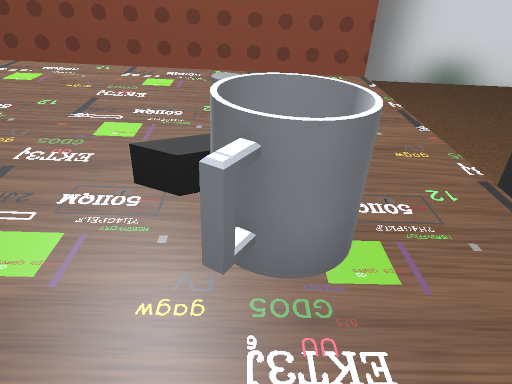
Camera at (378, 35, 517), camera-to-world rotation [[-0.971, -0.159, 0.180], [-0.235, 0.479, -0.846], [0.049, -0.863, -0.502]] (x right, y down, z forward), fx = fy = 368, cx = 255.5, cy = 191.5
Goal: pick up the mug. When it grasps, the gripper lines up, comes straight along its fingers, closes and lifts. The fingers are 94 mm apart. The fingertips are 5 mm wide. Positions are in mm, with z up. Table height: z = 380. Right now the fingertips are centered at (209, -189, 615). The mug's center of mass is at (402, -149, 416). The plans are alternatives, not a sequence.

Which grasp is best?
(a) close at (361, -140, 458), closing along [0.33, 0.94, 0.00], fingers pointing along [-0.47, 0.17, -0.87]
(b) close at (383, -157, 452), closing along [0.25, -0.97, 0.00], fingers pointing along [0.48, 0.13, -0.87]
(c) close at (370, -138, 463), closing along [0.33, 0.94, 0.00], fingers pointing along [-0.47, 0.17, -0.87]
(b)

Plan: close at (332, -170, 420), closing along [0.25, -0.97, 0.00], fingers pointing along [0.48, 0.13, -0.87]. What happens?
The fingers miss it, and close on air.

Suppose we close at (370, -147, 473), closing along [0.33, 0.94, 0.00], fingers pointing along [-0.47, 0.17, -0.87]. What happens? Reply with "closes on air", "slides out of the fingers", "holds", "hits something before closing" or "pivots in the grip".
closes on air

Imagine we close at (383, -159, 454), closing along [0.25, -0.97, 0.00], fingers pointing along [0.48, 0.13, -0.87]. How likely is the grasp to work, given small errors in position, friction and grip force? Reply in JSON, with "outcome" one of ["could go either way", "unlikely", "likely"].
{"outcome": "could go either way"}

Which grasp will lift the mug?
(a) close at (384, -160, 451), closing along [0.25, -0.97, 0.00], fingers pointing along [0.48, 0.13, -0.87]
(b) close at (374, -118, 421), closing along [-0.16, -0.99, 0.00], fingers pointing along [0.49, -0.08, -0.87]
(a)
